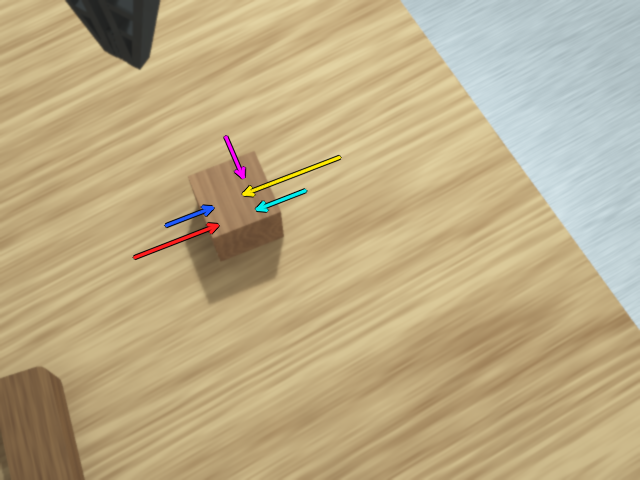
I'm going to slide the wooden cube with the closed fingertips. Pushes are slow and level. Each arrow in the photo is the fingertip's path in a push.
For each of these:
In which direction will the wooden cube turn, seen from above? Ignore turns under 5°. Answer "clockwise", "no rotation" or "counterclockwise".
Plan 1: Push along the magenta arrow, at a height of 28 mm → clockwise
